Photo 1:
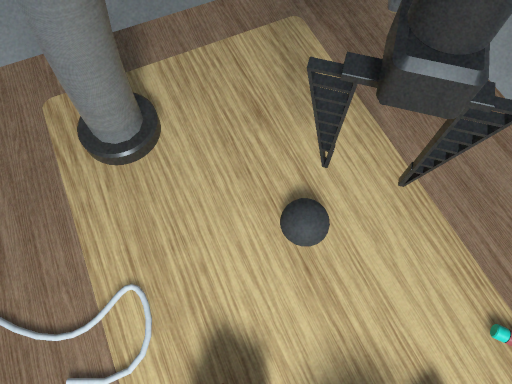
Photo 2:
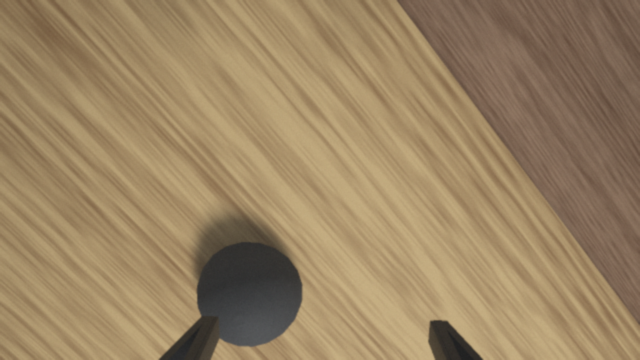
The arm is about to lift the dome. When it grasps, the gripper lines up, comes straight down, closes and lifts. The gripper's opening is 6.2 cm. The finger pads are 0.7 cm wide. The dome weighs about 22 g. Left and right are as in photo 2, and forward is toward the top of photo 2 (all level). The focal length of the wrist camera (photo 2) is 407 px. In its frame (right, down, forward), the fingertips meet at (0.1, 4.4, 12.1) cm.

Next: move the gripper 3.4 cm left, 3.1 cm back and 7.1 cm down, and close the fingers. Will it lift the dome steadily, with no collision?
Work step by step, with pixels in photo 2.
Open fingertips: (191, 297) and (319, 299)
Their height above the table: 0.6 cm
Way in: clear.
The fingers overlap it by 2.0 cm from their tips.
Width at the pads: 4.9 cm
Once gripped, the pads press on it about 15° from head-on.
Weight: about 22 g
Center of mass: (247, 300), 0.1 cm horizontally from the middle of where it's gripped
The pads can hold that.
Answer: Yes

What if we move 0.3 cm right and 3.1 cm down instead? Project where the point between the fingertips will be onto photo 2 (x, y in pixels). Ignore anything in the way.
(331, 279)

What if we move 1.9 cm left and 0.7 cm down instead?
(263, 314)

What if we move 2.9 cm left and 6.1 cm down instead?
(259, 246)

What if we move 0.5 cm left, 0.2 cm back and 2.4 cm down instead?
(309, 295)
